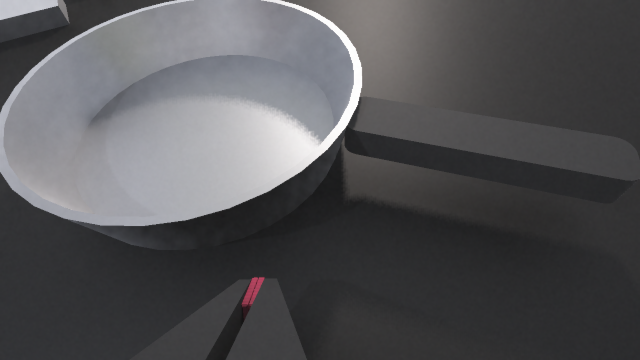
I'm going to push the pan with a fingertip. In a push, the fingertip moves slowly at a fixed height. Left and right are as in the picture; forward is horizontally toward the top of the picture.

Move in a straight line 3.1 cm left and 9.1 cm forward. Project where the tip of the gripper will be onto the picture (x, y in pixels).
(215, 111)

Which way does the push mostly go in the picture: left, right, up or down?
up

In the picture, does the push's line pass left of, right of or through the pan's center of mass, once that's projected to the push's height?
Through it

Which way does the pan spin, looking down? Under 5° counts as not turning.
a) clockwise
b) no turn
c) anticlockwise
b

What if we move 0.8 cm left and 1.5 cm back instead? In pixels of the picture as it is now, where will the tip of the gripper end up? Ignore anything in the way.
(227, 344)
